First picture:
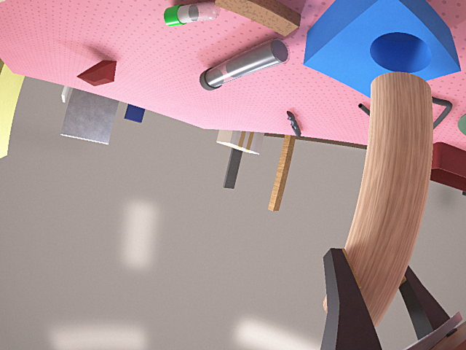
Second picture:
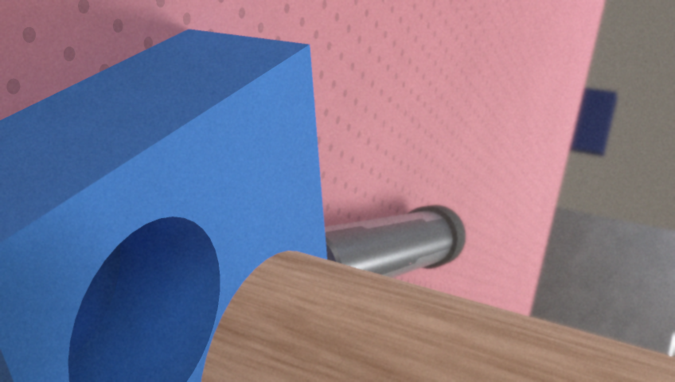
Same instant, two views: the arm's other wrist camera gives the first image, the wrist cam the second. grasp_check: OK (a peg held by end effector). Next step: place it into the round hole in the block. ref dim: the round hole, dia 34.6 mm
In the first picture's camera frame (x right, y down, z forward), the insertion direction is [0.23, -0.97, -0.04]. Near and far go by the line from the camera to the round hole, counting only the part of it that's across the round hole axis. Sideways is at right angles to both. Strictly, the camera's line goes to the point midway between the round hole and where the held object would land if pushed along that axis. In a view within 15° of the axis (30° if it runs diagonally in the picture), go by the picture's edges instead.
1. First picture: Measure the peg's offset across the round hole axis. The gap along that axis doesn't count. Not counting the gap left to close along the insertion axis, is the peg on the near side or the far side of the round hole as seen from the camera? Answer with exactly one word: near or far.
far
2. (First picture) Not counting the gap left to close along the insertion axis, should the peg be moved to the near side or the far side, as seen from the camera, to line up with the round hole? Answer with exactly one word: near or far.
near
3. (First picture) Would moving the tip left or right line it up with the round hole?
Right
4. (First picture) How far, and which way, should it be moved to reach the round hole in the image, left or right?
1.3 mm right
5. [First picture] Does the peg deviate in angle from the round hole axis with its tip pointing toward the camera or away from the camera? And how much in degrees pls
0°
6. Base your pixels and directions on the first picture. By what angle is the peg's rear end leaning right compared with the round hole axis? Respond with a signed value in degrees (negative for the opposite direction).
1
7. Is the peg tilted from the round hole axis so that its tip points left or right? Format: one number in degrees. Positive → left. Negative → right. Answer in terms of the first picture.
1
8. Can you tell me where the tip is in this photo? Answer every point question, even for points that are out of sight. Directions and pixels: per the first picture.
(401, 90)
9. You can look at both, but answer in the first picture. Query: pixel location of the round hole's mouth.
(400, 54)
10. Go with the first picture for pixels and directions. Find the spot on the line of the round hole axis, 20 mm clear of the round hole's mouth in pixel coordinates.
(403, 88)
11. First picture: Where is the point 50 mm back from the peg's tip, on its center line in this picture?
(392, 196)
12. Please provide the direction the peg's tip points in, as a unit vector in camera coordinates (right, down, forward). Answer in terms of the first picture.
[0.21, -0.98, -0.02]
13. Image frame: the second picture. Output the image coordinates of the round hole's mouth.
(154, 322)
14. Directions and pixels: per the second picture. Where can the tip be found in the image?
(268, 354)
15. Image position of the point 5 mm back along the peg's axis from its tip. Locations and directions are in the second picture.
(296, 364)
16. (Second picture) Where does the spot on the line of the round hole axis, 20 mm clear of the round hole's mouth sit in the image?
(258, 360)
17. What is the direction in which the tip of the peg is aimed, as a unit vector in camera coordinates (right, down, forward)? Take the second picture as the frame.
[-0.87, -0.20, 0.45]
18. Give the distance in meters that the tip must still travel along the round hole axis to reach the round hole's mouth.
0.0208 m
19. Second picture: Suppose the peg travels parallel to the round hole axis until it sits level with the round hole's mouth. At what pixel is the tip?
(160, 316)
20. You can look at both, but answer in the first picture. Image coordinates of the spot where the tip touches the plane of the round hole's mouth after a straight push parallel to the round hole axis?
(398, 55)
